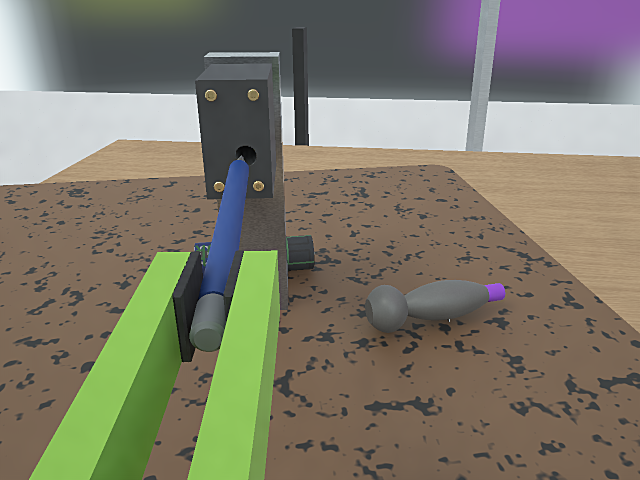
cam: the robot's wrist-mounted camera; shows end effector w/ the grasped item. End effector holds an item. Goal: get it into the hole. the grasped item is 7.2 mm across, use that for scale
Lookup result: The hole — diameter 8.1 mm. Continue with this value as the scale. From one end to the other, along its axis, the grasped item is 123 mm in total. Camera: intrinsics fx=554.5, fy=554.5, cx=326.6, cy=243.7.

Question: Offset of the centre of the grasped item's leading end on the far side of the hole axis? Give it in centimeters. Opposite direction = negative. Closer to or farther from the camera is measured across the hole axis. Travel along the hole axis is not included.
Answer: 0.06

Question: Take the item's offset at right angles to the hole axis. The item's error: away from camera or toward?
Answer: Away from the camera.

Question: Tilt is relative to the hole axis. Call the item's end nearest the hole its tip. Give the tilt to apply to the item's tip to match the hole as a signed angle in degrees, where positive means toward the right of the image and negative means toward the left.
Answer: +2°

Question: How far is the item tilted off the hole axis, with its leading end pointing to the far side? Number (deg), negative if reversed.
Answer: 1

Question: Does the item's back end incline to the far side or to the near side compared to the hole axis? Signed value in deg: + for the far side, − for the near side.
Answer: -1
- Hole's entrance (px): (245, 156)
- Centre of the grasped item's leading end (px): (241, 156)
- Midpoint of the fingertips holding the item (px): (221, 281)
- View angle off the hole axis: 17 deg
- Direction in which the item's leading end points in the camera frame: [-0.09, -0.43, 0.90]
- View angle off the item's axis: 17 deg
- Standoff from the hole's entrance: 0.02 cm
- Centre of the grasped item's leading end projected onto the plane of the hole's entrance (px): (241, 156)
